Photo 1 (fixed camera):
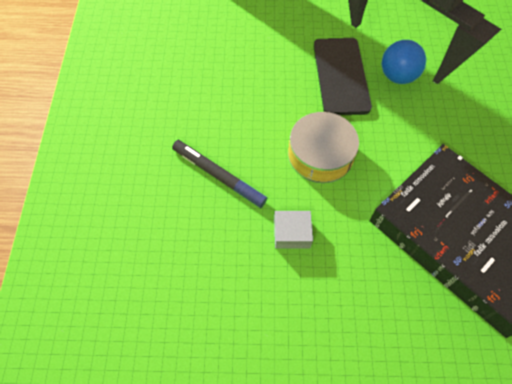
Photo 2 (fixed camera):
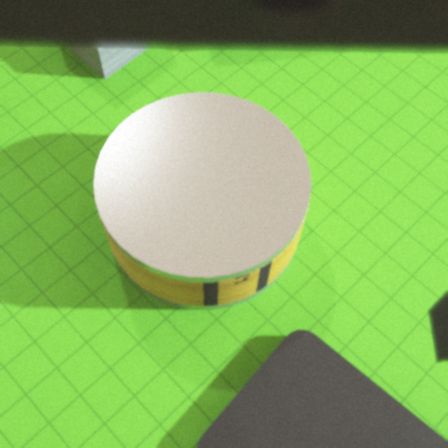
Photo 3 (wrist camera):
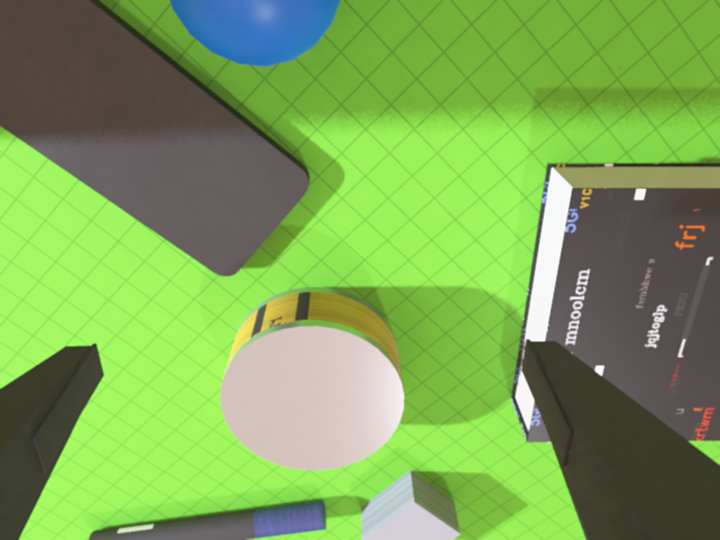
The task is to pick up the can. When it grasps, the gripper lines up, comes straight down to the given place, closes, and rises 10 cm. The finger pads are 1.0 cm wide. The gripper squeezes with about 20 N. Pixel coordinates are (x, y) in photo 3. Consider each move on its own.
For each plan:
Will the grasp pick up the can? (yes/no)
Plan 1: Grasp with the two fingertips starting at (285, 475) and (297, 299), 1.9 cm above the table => yes
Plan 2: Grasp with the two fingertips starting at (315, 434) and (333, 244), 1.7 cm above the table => no
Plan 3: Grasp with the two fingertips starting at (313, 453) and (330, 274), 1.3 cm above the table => yes
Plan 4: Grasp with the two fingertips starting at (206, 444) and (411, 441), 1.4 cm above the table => no
